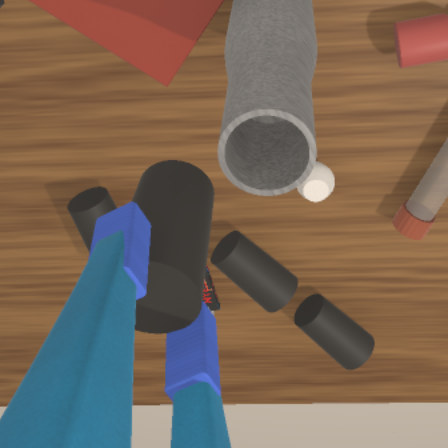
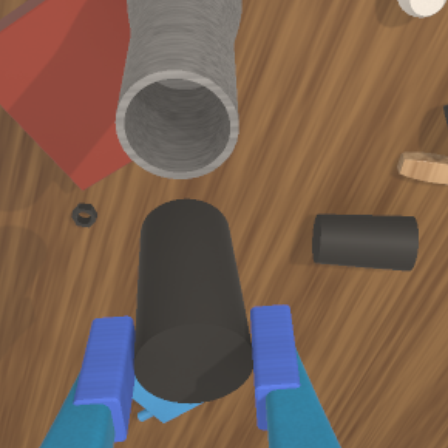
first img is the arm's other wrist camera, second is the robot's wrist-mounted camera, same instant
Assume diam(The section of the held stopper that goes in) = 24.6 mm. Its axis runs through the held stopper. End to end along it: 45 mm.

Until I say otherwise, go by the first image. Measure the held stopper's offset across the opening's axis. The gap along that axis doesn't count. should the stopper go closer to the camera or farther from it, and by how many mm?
closer to the camera, 15.5 mm

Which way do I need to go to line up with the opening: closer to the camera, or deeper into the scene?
Closer to the camera.

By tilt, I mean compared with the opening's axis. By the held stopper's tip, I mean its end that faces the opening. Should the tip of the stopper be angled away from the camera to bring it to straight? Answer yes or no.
yes

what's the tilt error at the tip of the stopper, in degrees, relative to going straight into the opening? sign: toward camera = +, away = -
+4.7°

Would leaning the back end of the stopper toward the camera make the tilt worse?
No

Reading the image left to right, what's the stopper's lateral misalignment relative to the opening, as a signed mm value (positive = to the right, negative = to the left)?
-25.0 mm
